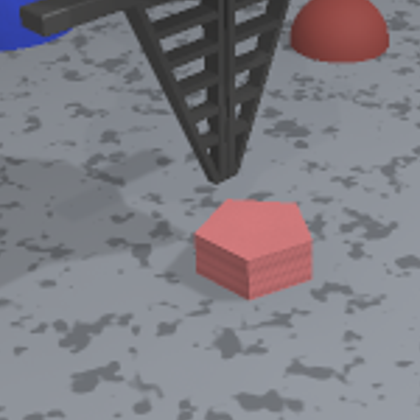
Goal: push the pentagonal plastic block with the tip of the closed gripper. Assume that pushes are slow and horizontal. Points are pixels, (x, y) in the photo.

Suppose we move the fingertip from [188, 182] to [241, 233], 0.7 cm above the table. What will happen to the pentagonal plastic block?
It slides along with almost no turn.
